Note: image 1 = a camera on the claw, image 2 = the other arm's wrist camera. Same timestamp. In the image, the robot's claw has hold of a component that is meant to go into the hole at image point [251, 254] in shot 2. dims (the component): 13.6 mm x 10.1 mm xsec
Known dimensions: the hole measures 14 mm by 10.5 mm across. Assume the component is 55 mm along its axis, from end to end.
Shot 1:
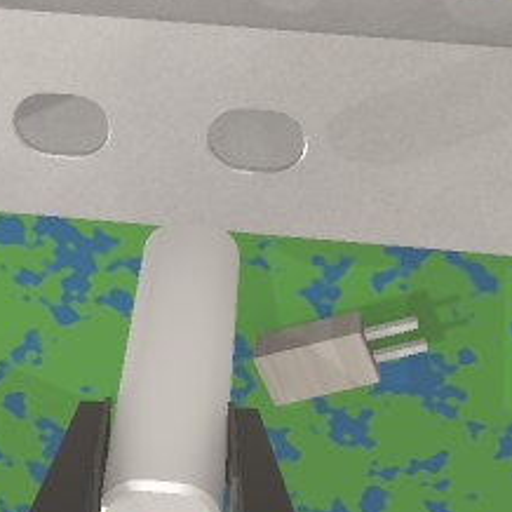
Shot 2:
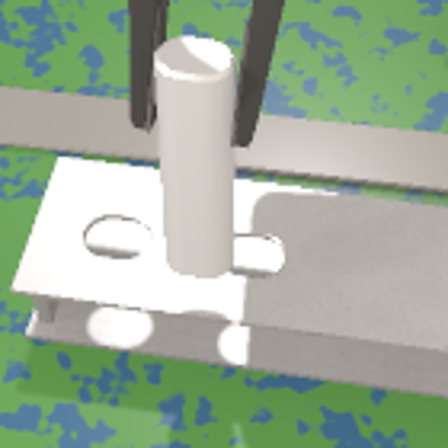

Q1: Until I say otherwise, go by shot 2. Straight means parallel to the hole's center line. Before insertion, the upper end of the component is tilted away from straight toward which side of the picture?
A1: Right
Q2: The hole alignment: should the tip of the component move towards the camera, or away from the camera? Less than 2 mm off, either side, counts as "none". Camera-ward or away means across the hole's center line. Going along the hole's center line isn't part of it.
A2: away
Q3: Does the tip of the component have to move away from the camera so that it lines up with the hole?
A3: yes
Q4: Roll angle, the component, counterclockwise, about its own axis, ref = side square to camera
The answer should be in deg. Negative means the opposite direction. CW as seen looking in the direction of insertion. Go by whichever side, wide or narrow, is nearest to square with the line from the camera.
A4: -14
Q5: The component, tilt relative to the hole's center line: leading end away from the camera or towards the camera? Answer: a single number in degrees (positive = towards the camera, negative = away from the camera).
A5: 4
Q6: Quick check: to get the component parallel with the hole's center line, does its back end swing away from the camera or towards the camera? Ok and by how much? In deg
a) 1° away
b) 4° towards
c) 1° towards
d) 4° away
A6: b
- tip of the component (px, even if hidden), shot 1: (192, 251)
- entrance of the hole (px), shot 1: (256, 142)
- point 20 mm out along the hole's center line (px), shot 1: (248, 222)
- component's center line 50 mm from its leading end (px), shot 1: (162, 491)
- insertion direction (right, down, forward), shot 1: [0.09, -0.50, 0.86]
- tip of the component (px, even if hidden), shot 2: (200, 259)
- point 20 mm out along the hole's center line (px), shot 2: (248, 198)
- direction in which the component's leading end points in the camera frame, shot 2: [-0.06, 0.68, 0.73]
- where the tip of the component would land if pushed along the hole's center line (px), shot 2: (203, 294)
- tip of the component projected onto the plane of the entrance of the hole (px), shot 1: (200, 200)
